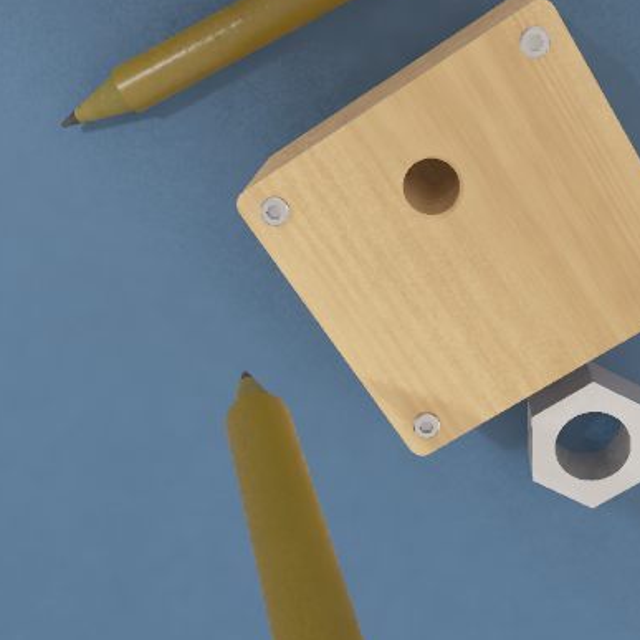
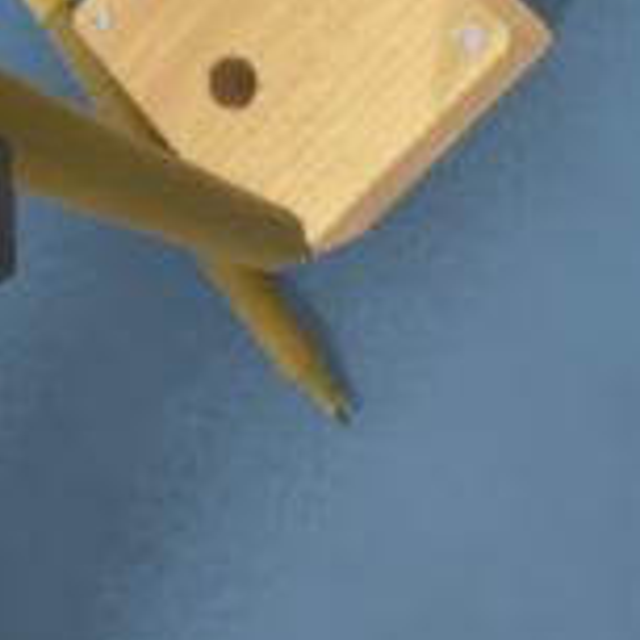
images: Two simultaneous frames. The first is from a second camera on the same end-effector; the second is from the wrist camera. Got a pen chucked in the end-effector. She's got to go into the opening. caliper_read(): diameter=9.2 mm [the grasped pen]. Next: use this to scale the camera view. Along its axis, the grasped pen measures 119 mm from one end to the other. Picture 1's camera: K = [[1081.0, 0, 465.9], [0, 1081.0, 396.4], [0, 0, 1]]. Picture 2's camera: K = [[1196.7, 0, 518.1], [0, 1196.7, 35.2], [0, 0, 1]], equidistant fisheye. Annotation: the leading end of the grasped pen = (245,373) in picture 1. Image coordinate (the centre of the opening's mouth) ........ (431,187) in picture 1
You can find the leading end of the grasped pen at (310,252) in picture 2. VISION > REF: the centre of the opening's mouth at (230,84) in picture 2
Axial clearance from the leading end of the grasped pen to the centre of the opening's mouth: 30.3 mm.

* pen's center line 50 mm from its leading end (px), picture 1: (299,573)
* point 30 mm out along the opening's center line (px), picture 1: (429,230)
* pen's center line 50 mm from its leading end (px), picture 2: (160,194)
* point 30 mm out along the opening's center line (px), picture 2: (144,91)
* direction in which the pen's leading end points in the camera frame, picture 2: [0.16, 0.29, 0.94]
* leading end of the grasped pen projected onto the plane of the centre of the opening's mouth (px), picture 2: (379,222)
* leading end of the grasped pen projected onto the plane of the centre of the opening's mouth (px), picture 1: (273,311)

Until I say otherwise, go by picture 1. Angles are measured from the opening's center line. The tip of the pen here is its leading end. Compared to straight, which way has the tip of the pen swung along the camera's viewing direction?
Toward the camera

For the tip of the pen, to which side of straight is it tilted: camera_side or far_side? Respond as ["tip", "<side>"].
["tip", "camera_side"]

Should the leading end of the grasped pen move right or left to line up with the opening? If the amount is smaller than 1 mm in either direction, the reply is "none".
right

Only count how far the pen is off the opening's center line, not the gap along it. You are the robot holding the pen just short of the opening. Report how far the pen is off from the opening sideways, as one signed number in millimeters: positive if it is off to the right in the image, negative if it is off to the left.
-20.2 mm

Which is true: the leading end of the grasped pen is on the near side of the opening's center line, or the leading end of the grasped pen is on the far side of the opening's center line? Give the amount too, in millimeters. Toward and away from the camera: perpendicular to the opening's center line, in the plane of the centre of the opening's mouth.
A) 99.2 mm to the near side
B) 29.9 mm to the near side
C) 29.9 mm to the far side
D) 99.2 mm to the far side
C

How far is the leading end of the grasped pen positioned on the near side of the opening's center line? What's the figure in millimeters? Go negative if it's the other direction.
-29.9

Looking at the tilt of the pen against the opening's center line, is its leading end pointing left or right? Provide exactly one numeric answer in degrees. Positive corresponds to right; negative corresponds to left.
-17

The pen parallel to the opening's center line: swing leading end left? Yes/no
no
